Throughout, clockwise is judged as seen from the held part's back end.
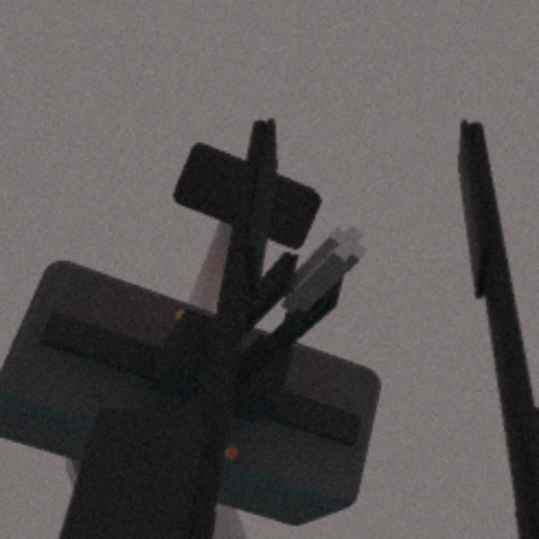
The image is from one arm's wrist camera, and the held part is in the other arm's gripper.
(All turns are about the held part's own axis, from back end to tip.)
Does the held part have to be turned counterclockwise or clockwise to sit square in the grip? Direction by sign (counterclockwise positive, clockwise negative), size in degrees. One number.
-19
